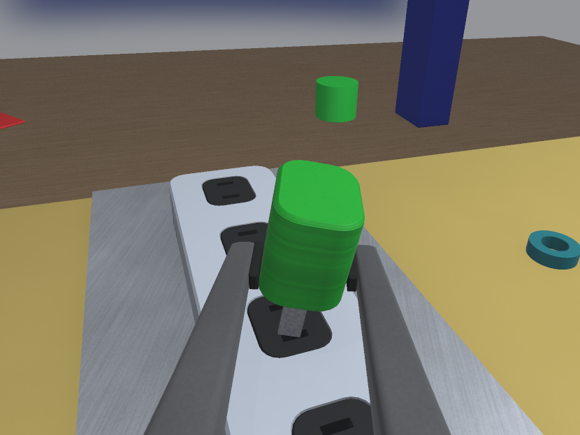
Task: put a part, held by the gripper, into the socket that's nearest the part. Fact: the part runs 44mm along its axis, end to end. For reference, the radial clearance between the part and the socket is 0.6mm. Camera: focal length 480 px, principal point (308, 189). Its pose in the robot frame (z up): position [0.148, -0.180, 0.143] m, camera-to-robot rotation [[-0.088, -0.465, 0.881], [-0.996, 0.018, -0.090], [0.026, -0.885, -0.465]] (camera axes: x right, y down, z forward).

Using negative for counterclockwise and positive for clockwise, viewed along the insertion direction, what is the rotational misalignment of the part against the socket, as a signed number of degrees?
+20°

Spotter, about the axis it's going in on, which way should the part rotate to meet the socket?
Counterclockwise

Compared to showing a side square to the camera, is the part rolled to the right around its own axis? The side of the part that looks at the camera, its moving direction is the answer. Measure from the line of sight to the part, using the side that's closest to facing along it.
yes

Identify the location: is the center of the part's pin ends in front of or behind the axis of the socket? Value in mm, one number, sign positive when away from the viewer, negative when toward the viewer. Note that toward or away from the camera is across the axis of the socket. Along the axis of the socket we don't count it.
0

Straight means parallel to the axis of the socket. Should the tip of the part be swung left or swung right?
It should be swung right.

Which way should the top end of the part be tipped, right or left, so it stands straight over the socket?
It should be tipped left.

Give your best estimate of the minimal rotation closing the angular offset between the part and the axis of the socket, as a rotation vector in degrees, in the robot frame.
[-9, 3, 0]

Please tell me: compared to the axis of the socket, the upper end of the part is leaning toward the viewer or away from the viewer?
toward

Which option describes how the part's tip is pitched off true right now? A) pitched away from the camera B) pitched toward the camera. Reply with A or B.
A

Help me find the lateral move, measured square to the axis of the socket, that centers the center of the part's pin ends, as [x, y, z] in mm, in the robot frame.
[0.0, 0.5, 0.0]

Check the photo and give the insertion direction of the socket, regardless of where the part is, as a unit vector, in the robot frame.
[0.00, 0.00, -1.00]
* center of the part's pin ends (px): (289, 317)
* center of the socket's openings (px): (287, 320)
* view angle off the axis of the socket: 47°
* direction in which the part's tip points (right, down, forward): [-0.19, 0.85, 0.50]
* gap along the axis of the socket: 1 mm
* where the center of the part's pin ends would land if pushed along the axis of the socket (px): (289, 320)
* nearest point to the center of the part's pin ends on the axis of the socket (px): (288, 317)
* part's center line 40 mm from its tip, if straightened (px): (290, 196)
